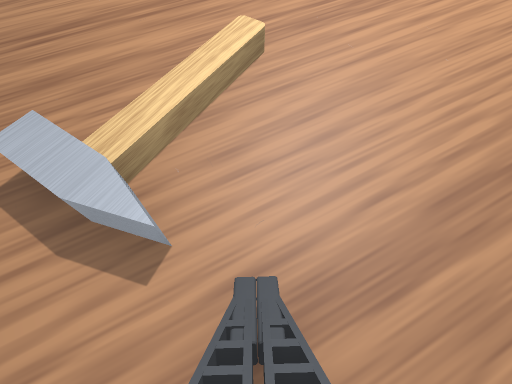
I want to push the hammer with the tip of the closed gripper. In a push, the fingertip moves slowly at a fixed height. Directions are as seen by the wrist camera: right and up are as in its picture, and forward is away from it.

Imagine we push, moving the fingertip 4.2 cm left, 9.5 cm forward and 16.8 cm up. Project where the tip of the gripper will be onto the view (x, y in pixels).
[204, 41]

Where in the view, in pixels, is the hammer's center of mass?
[89, 165]

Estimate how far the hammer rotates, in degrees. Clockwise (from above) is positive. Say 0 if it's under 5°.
-20

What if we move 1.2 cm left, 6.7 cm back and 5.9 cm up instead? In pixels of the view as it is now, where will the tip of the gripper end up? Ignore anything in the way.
[200, 123]
